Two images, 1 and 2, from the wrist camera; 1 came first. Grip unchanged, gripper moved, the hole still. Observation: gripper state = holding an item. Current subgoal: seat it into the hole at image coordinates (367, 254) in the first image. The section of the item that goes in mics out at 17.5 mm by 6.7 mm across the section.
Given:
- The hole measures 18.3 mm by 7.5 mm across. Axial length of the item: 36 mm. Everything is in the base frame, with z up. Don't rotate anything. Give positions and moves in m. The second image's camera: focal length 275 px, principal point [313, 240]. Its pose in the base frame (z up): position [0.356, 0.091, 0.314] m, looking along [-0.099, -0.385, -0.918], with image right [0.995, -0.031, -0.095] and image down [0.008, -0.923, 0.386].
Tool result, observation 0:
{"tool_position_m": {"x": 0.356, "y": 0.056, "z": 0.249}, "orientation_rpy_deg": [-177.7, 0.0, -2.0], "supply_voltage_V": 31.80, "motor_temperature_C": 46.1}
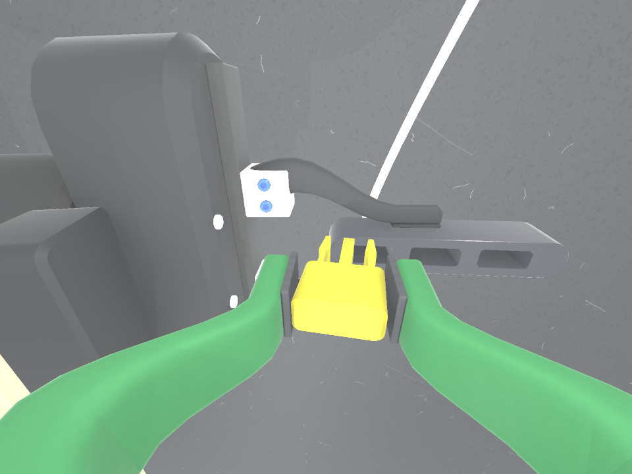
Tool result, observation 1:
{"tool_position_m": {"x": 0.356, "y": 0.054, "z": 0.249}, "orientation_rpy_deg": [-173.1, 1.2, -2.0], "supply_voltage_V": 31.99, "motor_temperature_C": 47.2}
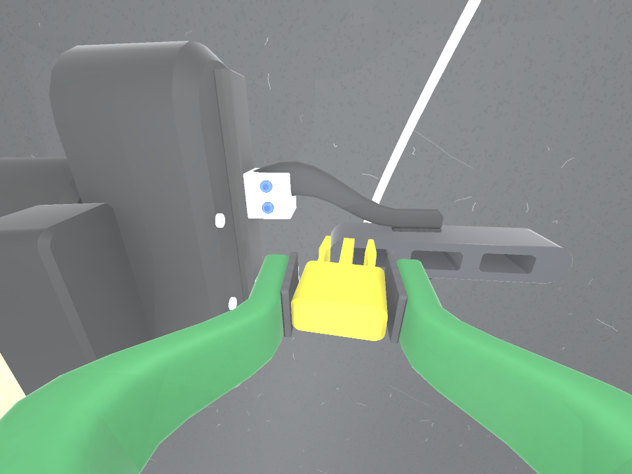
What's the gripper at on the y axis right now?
0.054

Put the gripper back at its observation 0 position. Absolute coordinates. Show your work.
Now at {"x": 0.356, "y": 0.054, "z": 0.249}
Move by {"x": 0.000, "y": 0.002, "z": 0.000}
x: 0.356 + 0.000 = 0.356
y: 0.054 + 0.002 = 0.056
z: 0.249 + 0.000 = 0.249
Answer: {"x": 0.356, "y": 0.056, "z": 0.249}
